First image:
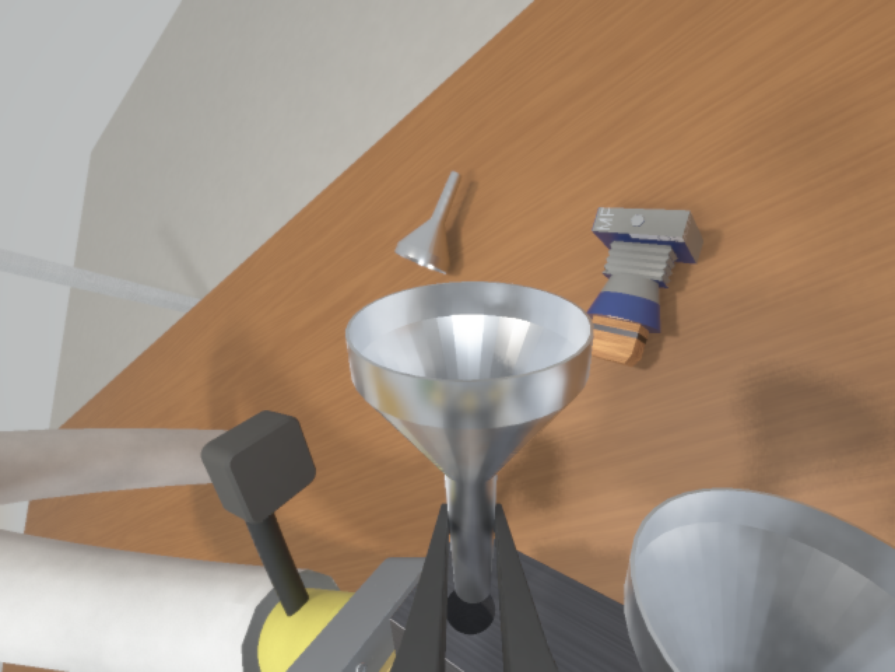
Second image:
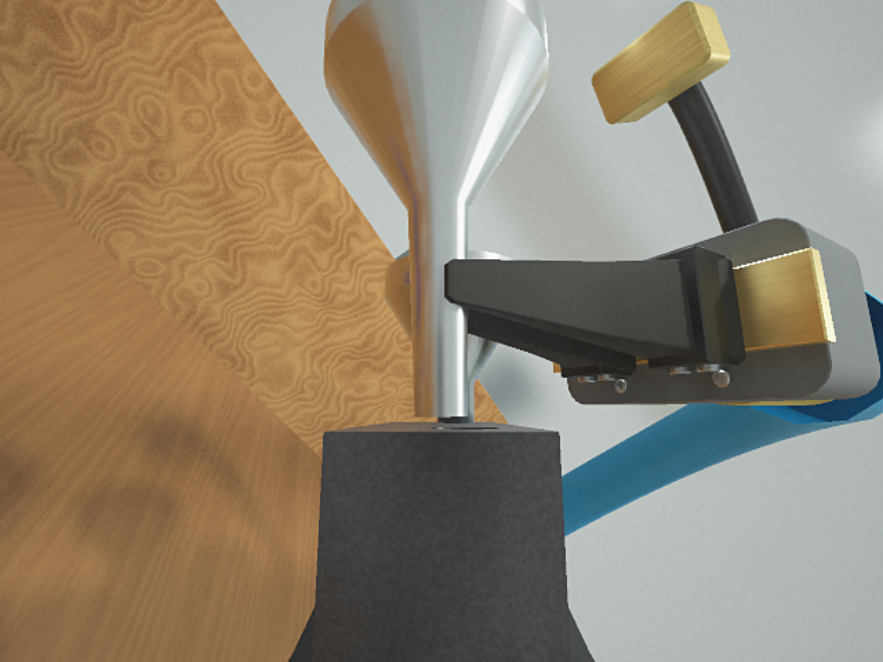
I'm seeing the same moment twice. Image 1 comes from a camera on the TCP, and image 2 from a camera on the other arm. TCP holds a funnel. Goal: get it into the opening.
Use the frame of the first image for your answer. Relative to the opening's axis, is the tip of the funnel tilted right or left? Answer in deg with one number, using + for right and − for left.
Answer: -1
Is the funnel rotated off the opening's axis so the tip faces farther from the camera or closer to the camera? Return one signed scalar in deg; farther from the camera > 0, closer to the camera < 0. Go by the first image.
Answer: -1
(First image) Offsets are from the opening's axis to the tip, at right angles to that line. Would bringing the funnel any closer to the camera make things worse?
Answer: No
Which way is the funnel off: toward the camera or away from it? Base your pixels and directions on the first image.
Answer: Away from the camera, 6 mm.
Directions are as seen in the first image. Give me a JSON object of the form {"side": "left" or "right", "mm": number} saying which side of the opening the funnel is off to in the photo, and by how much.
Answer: {"side": "right", "mm": 1}
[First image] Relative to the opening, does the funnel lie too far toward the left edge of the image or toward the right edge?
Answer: It lies too far toward the right edge.
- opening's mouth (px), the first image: (470, 608)
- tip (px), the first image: (472, 585)
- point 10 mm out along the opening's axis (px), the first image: (469, 587)
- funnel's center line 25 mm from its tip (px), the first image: (471, 528)
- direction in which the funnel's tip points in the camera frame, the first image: [0.04, 0.90, 0.42]
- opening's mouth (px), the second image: (465, 428)
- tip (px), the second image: (441, 416)
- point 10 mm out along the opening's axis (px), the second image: (464, 382)
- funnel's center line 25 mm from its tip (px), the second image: (439, 305)
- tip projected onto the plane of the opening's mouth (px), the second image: (441, 428)
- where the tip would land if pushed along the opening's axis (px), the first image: (472, 590)
